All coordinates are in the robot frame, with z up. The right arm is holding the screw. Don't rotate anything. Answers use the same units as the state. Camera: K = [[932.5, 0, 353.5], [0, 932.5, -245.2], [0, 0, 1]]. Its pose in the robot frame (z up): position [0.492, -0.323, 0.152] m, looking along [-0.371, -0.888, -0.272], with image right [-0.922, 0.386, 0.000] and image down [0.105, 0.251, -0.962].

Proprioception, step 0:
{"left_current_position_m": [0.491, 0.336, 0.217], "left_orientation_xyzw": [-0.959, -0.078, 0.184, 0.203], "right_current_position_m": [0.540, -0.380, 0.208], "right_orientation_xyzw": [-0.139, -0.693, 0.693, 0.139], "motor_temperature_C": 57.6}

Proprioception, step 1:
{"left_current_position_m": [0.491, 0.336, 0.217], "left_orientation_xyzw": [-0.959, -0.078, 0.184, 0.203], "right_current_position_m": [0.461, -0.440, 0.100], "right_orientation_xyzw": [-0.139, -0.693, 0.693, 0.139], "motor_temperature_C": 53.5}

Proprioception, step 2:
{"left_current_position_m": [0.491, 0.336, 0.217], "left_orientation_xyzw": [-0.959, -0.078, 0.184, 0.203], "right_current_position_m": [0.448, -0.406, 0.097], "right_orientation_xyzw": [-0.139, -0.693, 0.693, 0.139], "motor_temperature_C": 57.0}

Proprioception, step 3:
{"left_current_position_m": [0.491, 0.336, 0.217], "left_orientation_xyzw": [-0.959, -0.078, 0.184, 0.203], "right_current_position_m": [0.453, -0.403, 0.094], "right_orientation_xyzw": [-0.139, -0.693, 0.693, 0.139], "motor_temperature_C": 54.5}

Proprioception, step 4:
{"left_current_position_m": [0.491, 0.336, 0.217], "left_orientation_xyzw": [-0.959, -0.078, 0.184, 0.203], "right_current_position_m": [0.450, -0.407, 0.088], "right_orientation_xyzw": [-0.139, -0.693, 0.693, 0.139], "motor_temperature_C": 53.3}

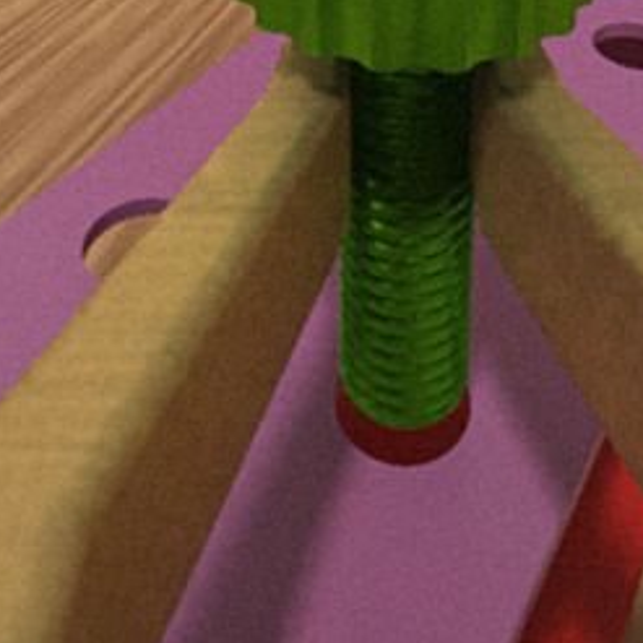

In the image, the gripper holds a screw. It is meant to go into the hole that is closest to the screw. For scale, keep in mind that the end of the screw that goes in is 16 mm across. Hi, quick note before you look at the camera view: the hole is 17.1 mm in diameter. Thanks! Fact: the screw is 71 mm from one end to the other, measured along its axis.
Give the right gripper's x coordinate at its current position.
0.450 m
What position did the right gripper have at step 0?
[0.540, -0.380, 0.208]
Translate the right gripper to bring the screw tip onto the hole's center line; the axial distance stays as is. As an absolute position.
[0.450, -0.407, 0.088]
